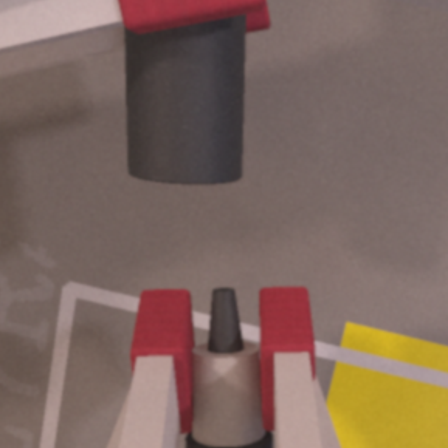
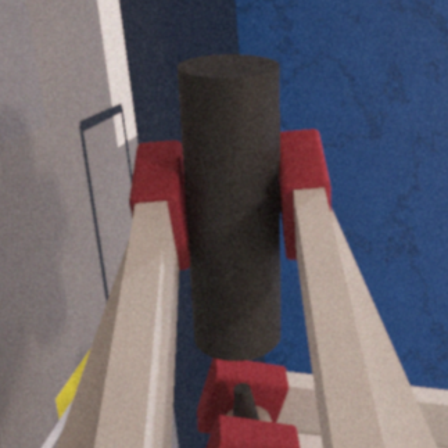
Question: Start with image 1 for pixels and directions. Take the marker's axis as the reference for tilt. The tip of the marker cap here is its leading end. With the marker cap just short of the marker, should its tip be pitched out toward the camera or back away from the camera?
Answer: Out toward the camera
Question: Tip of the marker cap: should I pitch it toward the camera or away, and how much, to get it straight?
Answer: Toward, 4°
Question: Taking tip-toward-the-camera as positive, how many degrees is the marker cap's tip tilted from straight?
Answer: -4 degrees
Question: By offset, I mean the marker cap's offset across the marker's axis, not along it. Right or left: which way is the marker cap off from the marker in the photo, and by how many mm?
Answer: Left, 4.8 mm
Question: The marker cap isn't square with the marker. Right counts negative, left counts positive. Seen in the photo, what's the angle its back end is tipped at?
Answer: -3°
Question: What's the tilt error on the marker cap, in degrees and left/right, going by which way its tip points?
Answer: 3° left
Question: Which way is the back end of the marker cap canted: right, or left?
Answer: It's canted right.
